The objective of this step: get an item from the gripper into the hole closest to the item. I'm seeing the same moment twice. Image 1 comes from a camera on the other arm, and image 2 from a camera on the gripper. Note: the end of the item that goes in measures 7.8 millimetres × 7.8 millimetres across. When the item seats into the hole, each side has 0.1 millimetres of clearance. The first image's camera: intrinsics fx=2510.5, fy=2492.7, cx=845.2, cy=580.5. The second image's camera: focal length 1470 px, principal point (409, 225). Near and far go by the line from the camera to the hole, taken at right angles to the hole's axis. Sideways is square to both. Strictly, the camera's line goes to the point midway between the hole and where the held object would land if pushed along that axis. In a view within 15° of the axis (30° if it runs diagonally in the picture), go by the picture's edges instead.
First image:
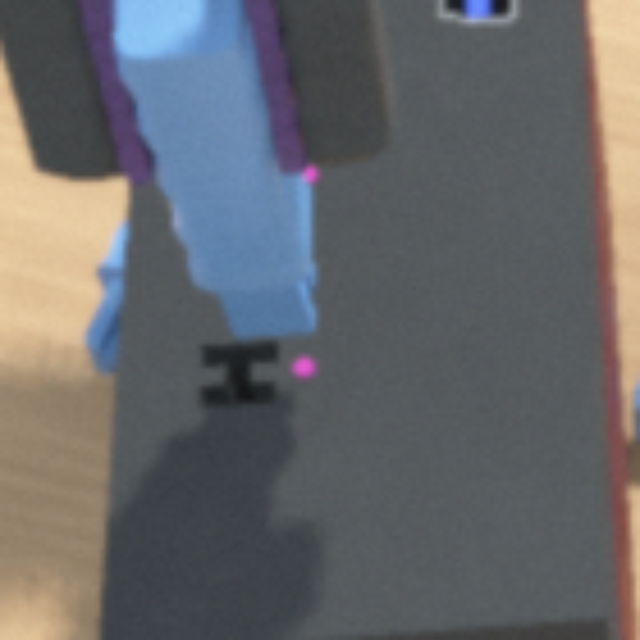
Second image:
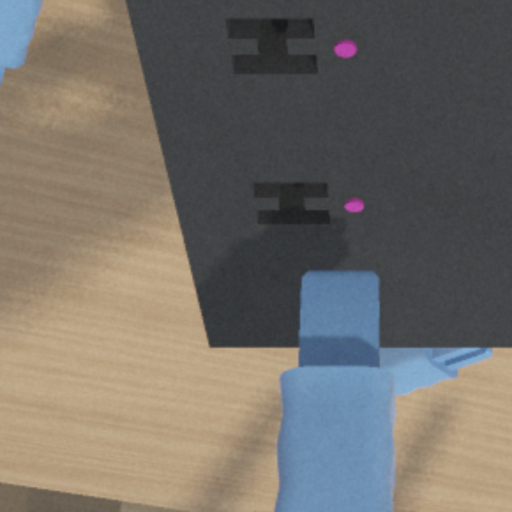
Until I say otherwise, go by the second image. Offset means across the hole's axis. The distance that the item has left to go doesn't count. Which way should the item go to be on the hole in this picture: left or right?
left

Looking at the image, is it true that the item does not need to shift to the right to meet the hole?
Yes

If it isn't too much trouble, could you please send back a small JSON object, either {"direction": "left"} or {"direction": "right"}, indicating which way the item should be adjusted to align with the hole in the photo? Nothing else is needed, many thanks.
{"direction": "left"}

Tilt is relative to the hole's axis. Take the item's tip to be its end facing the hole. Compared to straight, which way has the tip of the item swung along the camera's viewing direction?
Toward the camera
